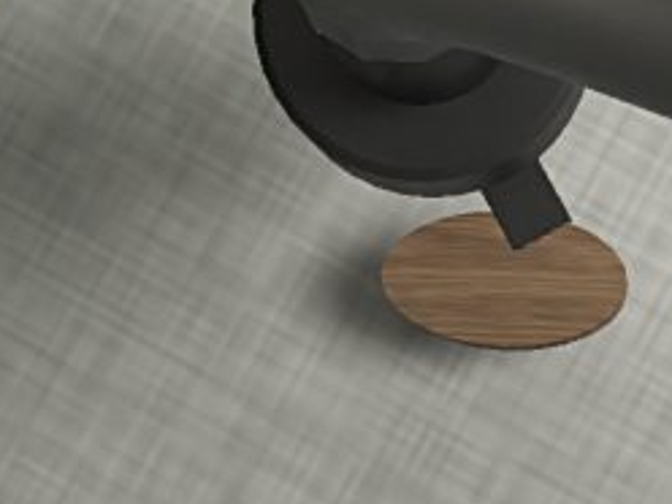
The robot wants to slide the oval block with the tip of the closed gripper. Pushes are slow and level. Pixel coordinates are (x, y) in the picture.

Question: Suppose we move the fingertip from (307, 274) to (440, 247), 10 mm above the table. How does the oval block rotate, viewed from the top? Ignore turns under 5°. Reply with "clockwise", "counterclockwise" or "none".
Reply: clockwise
